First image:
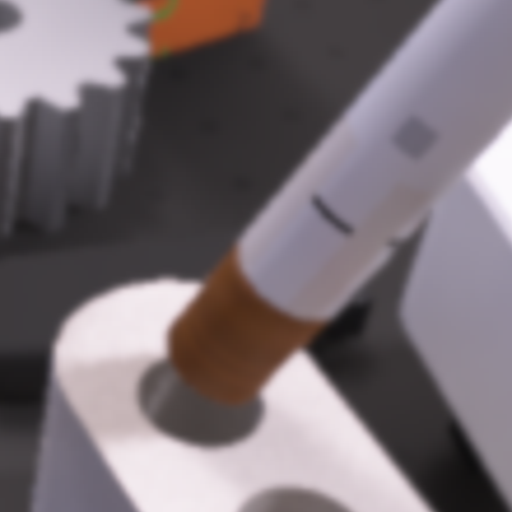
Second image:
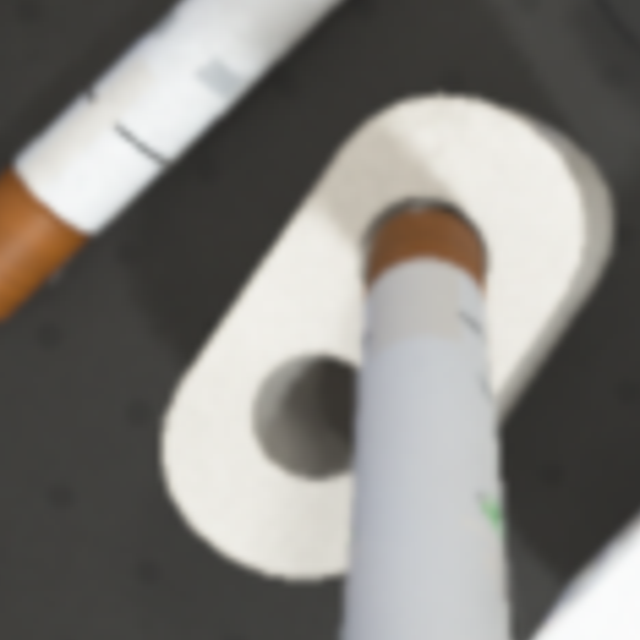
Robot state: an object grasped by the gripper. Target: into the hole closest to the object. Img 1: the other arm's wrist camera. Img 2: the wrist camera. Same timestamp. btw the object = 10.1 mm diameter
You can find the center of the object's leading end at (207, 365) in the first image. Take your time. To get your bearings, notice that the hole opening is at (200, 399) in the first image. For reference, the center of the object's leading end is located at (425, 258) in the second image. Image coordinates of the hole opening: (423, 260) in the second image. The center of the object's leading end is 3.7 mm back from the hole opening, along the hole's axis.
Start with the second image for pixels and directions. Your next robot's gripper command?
Tilt the object's rear end 9° left and 20° toward the top of the picture, pivoting on its leading end. Move the object 0.9 mm left. Then slide it straight in.
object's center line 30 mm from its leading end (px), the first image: (402, 146)
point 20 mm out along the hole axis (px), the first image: (236, 242)
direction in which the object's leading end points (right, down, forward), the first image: [-0.37, 0.62, 0.69]
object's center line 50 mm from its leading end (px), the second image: (426, 513)
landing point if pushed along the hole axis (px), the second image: (433, 257)
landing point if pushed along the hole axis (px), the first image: (201, 392)

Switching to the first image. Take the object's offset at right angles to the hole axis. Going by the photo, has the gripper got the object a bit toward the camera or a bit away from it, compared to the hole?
A bit away from the camera, 0.9 mm.
